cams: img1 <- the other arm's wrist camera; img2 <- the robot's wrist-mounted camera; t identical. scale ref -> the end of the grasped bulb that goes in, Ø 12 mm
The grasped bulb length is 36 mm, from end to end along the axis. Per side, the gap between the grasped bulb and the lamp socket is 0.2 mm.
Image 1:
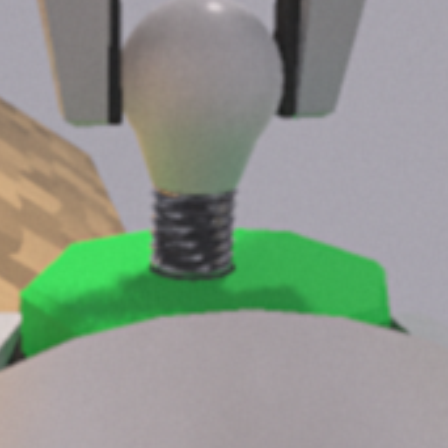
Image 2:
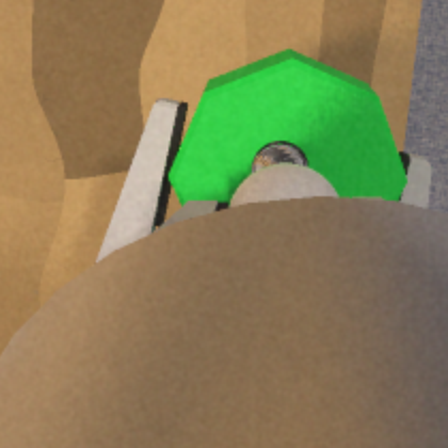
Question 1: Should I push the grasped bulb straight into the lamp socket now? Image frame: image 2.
Not yet. Swing the grasped bulb's tail end 5.5 degrees to the near side, pivoting on its leading end. Then push it straight in.
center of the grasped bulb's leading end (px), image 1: [191, 261]
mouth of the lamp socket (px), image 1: [192, 266]
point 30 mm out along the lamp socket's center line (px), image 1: [193, 45]
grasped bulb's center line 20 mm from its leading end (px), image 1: [197, 121]
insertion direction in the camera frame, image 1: [0.00, 0.94, 0.35]
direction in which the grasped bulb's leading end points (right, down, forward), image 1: [-0.04, 0.90, 0.43]
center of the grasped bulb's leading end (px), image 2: [279, 169]
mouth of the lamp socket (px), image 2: [280, 168]
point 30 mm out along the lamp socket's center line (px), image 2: [285, 217]
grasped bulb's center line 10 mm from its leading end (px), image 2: [281, 187]
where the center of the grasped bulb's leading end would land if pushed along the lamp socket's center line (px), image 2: [279, 168]
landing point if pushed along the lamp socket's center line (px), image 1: [191, 266]
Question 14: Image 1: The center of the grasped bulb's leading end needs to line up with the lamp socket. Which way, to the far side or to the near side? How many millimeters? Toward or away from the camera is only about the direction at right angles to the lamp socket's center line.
near side, 0.1 mm
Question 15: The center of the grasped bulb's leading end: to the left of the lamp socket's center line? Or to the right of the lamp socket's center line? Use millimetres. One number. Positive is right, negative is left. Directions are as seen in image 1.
-0.2
